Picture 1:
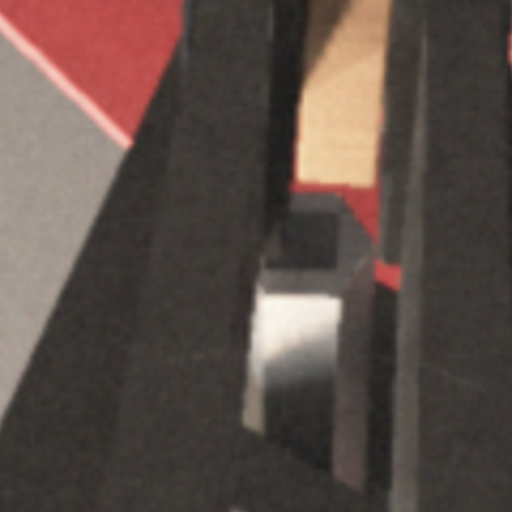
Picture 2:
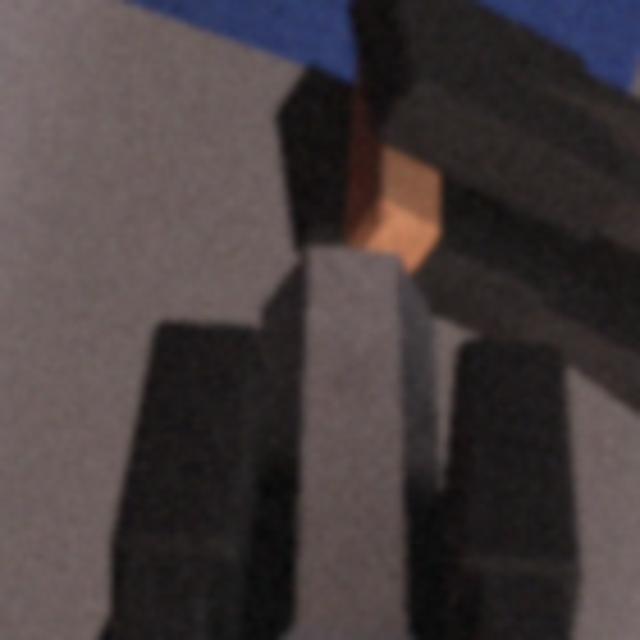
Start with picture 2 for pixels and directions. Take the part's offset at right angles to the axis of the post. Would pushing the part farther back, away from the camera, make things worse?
No

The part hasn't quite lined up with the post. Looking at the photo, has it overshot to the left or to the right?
It has overshot to the left.

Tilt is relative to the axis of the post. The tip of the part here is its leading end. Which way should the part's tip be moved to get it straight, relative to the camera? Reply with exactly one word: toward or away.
away

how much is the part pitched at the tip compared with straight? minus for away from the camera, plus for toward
+2°

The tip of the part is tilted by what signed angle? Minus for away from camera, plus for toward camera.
+2°

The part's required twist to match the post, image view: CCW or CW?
CCW
